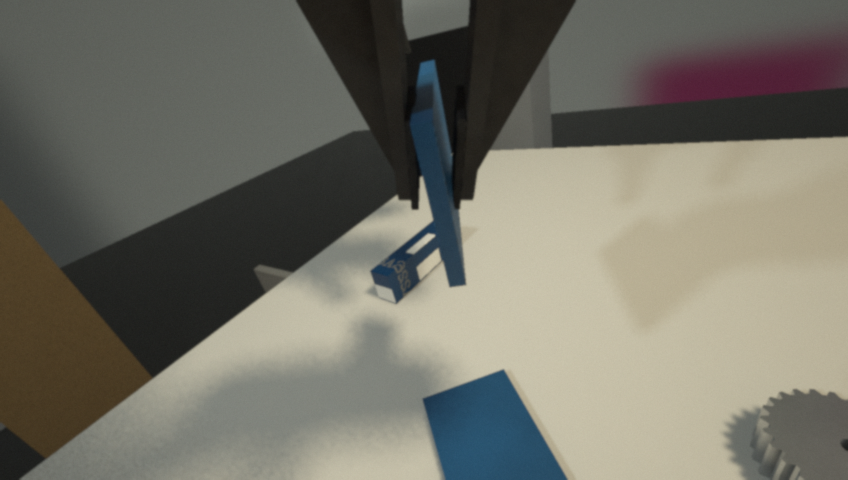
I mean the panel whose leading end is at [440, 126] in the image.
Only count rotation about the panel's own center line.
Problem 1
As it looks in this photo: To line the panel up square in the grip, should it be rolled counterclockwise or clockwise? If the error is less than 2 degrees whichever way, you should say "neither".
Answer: clockwise

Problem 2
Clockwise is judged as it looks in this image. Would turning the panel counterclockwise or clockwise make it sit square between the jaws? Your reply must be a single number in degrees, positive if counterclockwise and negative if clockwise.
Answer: -11
